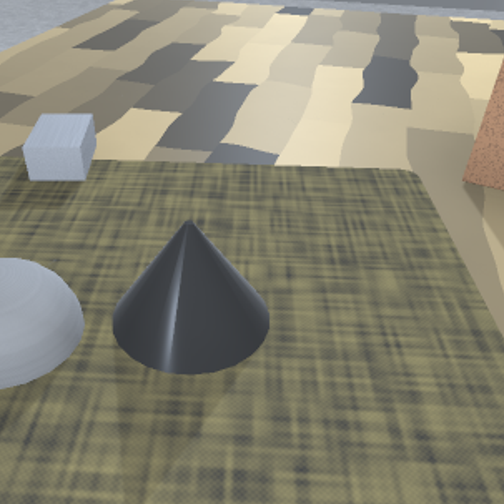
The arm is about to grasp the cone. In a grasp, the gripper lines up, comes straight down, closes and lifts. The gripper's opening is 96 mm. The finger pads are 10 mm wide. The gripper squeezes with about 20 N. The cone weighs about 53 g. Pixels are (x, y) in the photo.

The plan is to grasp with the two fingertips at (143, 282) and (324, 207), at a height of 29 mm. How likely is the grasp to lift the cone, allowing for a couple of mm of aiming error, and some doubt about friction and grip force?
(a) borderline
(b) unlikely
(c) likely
a
